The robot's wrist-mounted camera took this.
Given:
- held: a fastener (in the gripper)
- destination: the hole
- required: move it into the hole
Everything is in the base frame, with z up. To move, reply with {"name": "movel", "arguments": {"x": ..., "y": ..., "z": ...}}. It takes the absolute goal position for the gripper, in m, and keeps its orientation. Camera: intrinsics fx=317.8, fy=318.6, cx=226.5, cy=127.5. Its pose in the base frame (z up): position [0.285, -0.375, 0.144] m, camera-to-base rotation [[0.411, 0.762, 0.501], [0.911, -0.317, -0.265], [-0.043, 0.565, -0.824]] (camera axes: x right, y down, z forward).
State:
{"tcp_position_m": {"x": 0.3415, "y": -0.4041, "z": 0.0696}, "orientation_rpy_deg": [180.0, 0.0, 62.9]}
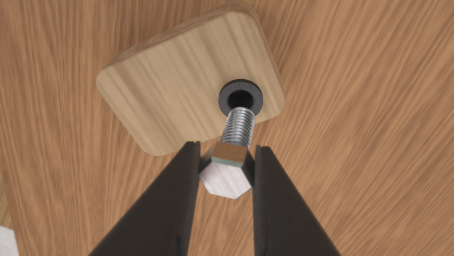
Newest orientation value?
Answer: [180.0, 0.0, 62.9]

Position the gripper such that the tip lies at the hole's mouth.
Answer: {"name": "movel", "arguments": {"x": 0.3492, "y": -0.4082, "z": 0.0435}}
